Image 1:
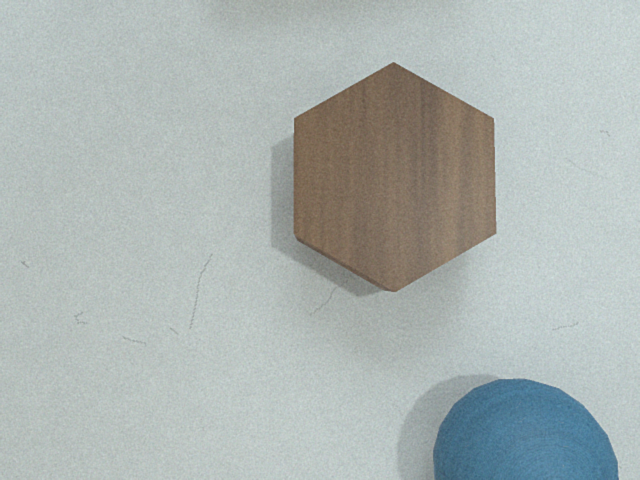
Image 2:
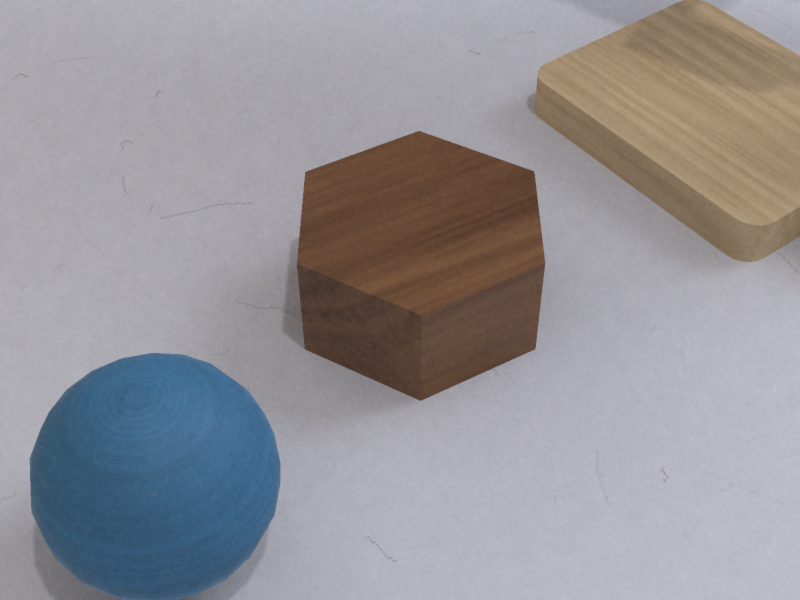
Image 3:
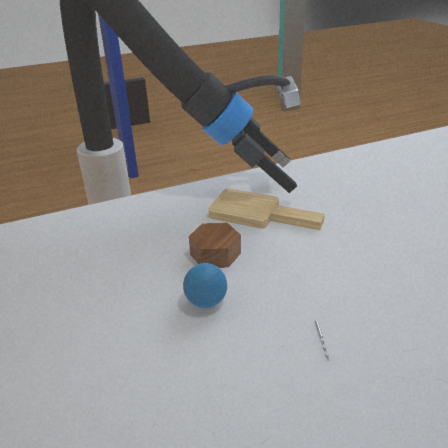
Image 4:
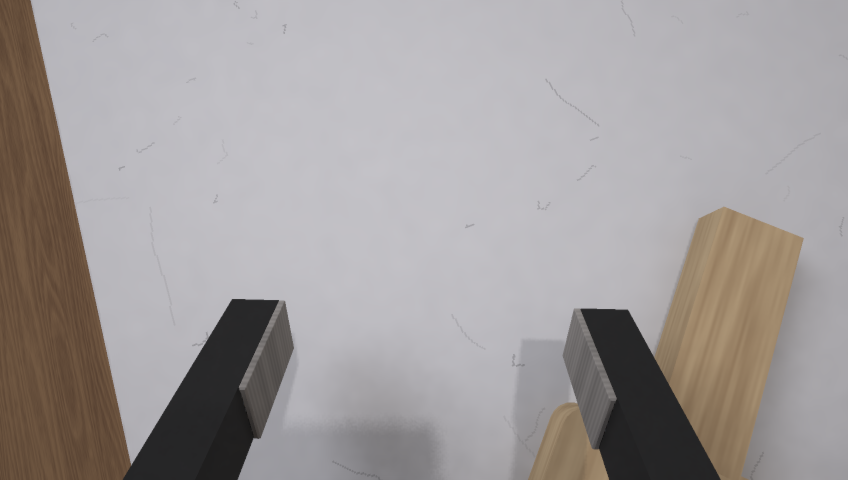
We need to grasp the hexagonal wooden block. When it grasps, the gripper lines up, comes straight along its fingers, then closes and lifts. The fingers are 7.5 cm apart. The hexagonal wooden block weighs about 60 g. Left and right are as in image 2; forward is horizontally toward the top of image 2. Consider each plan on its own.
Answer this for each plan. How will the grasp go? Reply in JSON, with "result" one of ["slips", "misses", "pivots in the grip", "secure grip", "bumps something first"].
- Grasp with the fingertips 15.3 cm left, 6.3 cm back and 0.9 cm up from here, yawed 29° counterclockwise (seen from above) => {"result": "misses"}
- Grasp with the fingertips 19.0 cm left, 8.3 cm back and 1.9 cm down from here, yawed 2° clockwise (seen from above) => {"result": "secure grip"}
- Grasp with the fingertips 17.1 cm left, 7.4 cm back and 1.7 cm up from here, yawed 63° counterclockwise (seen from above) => {"result": "misses"}
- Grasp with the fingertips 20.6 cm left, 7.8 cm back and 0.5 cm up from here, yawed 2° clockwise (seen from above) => {"result": "slips"}
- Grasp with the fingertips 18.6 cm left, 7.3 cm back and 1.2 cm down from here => {"result": "bumps something first"}
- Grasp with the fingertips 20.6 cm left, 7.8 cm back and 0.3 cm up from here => {"result": "slips"}
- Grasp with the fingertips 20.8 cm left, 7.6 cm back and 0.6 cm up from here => {"result": "slips"}
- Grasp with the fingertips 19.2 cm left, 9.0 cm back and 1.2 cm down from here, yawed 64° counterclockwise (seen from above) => {"result": "secure grip"}
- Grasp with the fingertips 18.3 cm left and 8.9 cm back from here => {"result": "secure grip"}
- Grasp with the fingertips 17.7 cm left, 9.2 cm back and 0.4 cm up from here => {"result": "secure grip"}
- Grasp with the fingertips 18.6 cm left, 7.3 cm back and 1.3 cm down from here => {"result": "bumps something first"}
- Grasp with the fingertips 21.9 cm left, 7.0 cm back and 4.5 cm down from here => {"result": "bumps something first"}
